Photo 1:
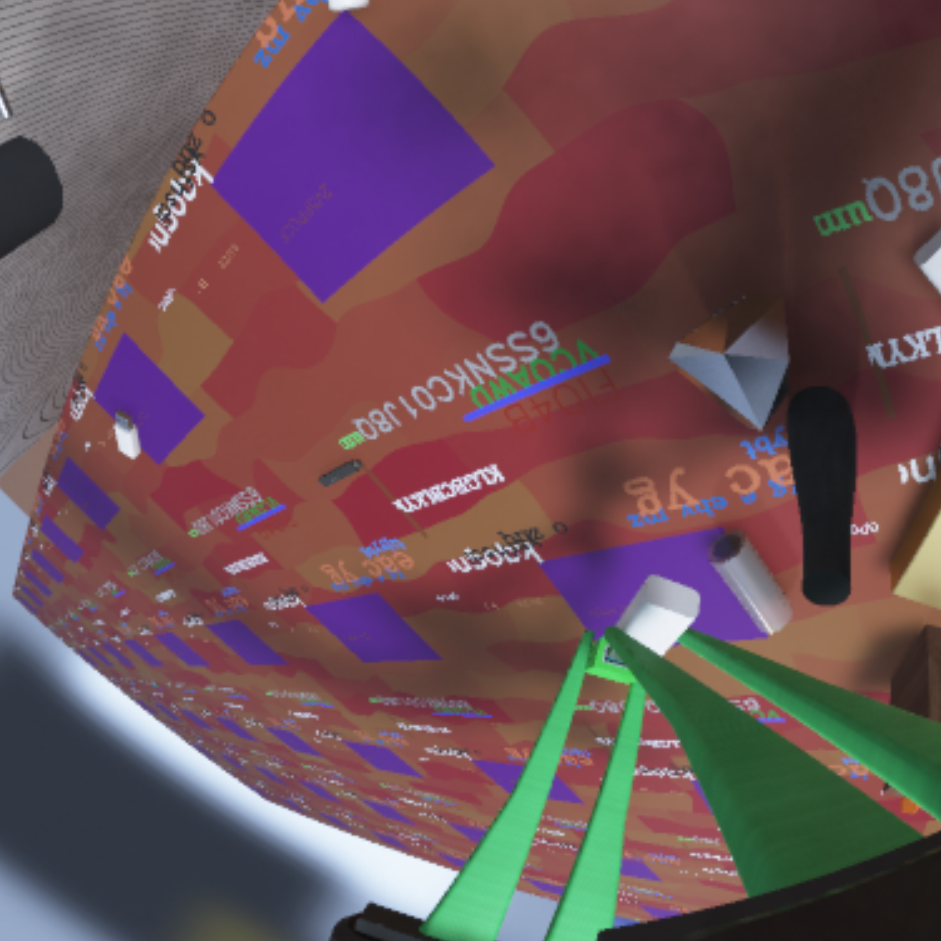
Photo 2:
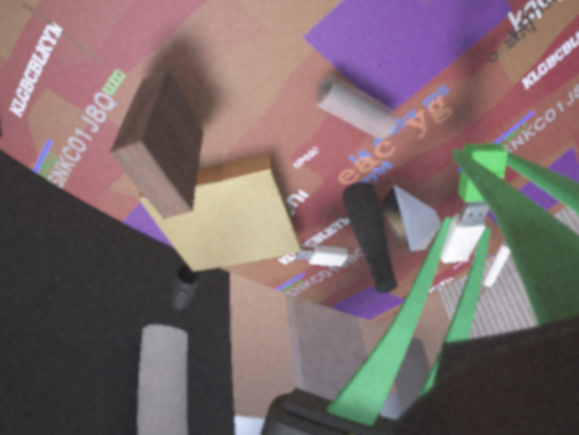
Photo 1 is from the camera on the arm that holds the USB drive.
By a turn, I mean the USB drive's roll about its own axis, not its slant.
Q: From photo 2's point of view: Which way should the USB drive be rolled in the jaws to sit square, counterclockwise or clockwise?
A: clockwise
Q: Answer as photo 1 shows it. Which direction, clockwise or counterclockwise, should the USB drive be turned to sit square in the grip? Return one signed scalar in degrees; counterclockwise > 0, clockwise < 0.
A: 24
